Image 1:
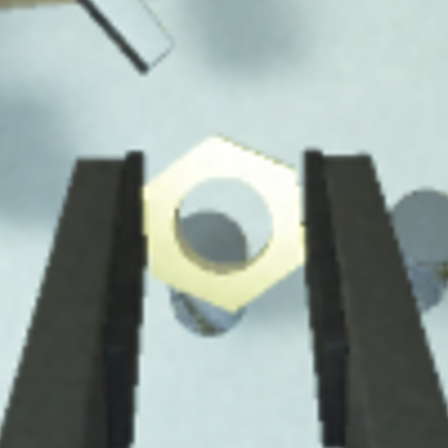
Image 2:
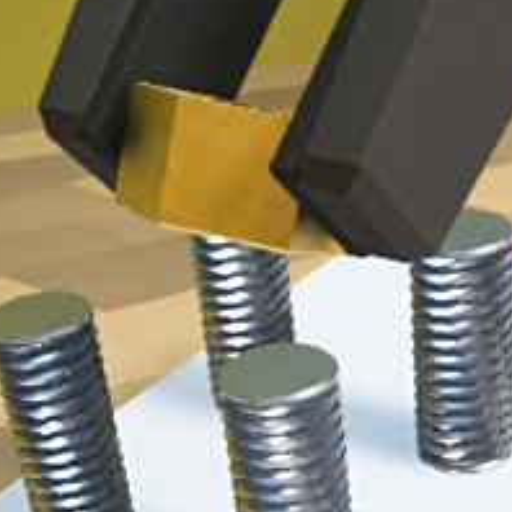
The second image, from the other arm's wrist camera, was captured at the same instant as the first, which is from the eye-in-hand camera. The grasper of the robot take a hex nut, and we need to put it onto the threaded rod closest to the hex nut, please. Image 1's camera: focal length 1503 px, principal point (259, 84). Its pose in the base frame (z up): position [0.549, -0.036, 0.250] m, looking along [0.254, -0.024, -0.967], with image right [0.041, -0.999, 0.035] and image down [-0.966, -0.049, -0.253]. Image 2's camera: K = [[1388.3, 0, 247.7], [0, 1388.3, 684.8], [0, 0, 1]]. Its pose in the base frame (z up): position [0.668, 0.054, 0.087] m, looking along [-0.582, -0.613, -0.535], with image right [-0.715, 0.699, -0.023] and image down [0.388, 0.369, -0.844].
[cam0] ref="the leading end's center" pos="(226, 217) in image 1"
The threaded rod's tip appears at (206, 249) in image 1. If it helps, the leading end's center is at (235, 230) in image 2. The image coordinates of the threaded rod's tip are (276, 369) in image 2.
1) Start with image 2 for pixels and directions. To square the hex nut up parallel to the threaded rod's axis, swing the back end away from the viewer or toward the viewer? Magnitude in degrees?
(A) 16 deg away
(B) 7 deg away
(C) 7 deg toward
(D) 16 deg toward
D
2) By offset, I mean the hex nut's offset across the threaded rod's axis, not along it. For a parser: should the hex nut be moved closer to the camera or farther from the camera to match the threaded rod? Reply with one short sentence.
It should be moved closer to the camera.
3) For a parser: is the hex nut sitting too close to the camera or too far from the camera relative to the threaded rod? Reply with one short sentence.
It is too far from the camera.
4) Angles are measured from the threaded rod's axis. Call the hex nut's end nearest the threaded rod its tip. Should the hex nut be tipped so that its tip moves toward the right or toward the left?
Its tip should move toward the right.
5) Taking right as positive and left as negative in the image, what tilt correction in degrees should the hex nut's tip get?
19°
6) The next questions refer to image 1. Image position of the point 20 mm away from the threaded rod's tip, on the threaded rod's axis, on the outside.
(204, 201)
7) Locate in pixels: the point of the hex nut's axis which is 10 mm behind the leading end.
(223, 224)
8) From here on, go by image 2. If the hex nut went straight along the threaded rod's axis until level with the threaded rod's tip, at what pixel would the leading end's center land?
(252, 363)
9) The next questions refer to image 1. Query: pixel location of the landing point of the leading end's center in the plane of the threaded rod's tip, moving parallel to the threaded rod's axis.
(227, 246)
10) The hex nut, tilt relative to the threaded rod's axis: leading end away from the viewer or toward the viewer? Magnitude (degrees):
24 deg away
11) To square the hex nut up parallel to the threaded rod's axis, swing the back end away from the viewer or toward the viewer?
Away
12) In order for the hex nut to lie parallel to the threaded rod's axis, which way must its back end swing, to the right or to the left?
Right
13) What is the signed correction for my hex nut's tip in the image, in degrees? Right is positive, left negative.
-3°
